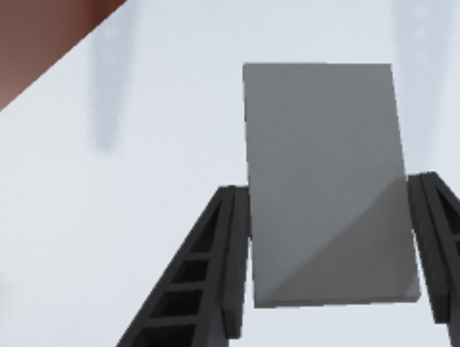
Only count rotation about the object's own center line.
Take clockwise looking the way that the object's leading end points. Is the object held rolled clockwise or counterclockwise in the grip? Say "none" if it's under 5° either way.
clockwise

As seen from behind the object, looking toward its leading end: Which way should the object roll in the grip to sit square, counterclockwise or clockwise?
counterclockwise

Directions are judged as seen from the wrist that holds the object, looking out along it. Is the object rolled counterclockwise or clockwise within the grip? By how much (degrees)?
clockwise, 8.9°
